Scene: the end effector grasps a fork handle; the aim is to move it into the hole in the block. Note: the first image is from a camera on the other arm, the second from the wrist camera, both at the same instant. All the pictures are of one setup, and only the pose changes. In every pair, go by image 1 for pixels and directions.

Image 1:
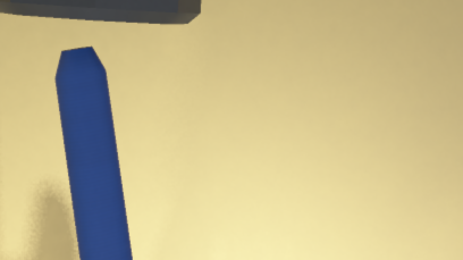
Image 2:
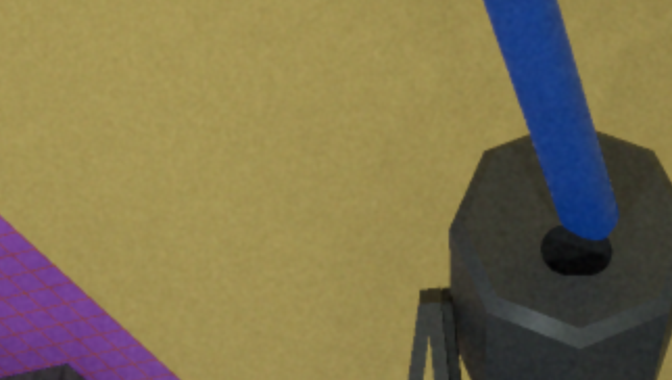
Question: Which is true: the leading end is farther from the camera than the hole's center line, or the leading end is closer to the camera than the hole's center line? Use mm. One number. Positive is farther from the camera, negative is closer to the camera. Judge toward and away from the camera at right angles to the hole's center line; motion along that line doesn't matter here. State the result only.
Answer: 1
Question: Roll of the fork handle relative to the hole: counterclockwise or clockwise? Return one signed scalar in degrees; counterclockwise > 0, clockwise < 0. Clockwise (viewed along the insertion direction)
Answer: -18
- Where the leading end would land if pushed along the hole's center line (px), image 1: (79, 17)
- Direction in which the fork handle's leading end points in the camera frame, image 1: [-0.14, -0.99, 0.05]

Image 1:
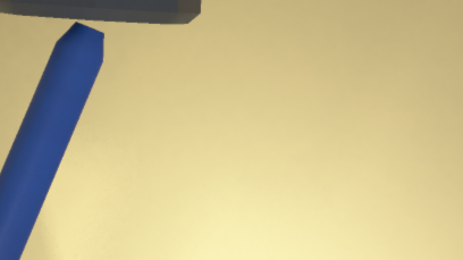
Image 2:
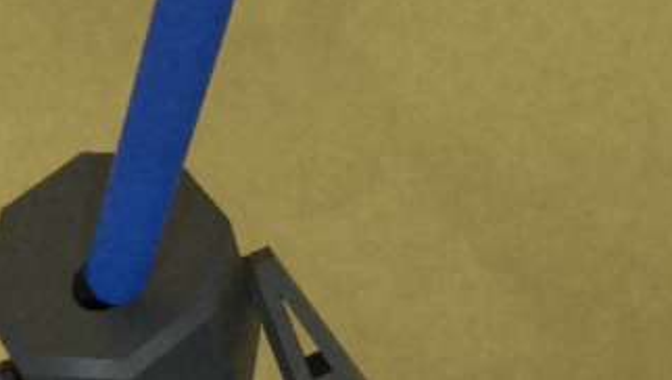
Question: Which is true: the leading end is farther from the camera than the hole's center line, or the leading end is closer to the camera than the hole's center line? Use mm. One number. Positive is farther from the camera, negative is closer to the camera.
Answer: -2
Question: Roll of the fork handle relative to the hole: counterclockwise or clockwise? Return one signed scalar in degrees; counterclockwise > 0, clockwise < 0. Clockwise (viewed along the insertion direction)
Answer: -33
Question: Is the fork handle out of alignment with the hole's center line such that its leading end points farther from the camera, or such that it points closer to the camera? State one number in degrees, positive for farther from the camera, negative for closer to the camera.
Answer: 1
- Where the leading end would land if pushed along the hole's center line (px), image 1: (90, 19)
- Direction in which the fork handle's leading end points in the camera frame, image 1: [0.39, -0.92, 0.08]

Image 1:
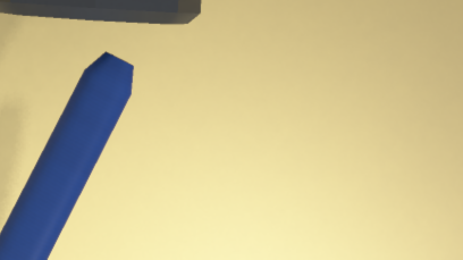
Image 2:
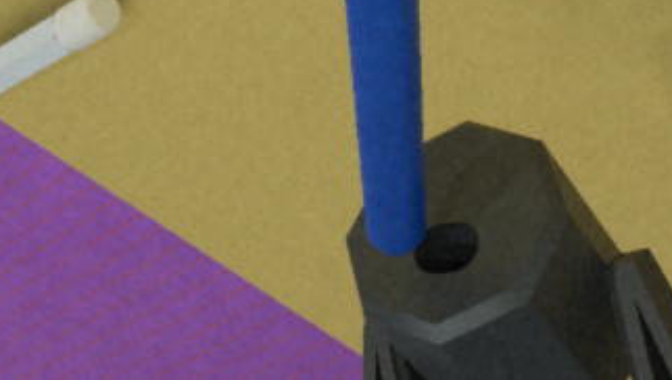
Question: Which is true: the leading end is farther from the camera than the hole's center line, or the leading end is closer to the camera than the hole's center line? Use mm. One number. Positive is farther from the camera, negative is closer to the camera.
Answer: -2
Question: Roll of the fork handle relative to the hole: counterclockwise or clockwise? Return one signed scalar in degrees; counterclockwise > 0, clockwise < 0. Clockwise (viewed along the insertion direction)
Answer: 7
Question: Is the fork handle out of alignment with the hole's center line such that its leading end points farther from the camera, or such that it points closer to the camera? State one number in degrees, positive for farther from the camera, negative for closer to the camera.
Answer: 1
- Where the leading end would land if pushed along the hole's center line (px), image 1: (122, 20)
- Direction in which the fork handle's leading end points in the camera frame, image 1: [0.46, -0.89, 0.09]

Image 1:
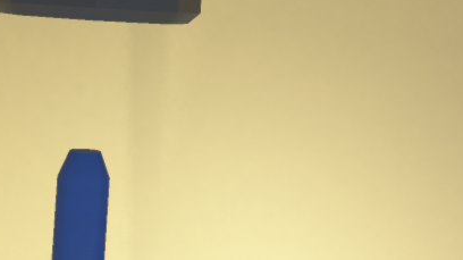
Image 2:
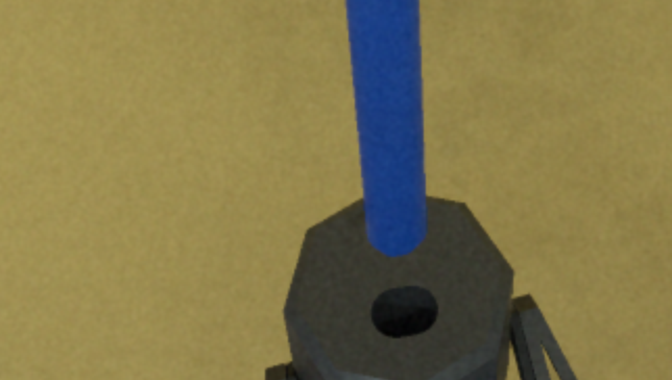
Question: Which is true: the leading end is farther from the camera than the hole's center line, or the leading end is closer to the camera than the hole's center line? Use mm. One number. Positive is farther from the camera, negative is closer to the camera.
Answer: 1
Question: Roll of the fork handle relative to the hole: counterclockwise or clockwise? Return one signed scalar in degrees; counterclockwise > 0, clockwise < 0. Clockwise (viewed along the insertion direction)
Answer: 0
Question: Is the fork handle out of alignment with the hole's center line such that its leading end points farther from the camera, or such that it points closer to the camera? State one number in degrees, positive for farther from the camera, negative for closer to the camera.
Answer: 0
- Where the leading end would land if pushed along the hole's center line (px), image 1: (94, 18)
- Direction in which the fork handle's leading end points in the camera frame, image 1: [0.06, -1.00, 0.05]

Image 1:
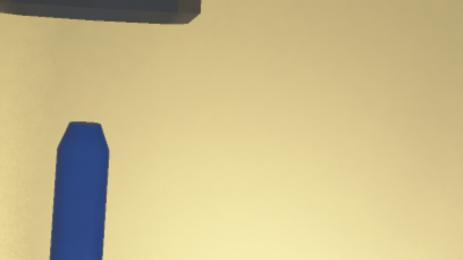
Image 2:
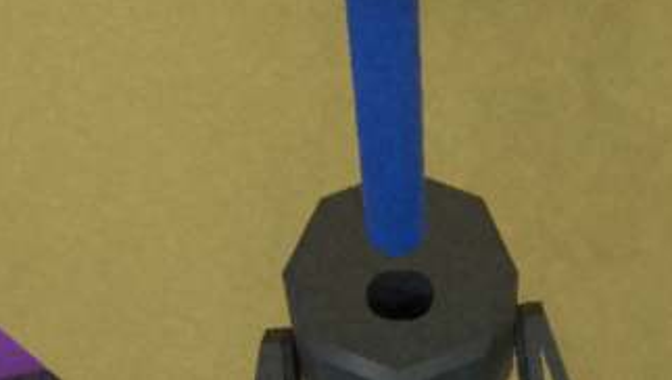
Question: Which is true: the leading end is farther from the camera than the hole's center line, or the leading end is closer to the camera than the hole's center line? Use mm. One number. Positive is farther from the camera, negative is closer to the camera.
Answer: 0
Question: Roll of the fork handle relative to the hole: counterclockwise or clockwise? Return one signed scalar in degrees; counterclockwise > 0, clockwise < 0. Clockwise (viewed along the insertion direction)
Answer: 0
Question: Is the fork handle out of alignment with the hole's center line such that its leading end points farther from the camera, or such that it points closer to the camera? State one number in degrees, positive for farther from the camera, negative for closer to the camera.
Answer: 0
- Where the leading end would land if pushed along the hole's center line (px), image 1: (92, 18)
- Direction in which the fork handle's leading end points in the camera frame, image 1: [0.06, -1.00, 0.05]
